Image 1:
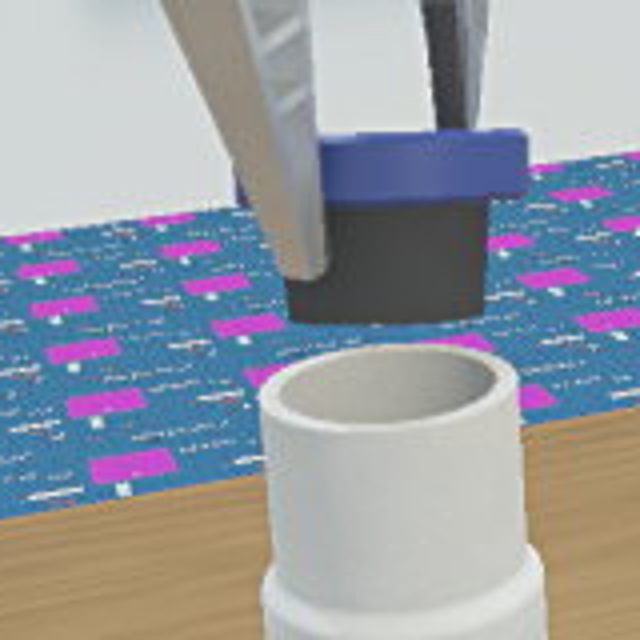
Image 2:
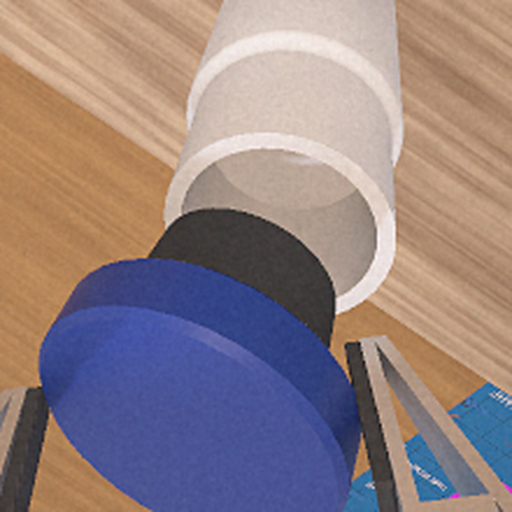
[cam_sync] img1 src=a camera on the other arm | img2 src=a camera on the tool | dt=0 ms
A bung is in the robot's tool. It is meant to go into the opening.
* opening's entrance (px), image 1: (388, 384)
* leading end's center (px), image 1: (386, 316)
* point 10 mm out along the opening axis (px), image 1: (382, 310)
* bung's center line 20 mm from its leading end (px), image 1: (381, 161)
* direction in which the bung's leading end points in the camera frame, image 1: [0.03, 1.00, 0.05]
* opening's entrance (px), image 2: (276, 231)
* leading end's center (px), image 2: (244, 280)
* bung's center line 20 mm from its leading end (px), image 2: (191, 409)
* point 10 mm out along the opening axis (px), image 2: (269, 281)
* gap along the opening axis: 7.8 mm
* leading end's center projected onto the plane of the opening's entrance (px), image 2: (252, 241)
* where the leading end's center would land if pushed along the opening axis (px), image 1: (391, 373)
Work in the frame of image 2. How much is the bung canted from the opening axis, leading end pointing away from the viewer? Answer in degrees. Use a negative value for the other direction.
-7
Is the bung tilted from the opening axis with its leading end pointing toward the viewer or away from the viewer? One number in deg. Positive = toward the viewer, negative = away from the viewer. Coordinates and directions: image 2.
7
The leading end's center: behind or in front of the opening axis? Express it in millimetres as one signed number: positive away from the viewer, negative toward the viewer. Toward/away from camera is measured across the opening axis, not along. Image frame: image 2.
2.7
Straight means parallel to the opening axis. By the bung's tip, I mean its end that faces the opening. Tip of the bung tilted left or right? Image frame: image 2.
Right
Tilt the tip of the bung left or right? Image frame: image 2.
Left
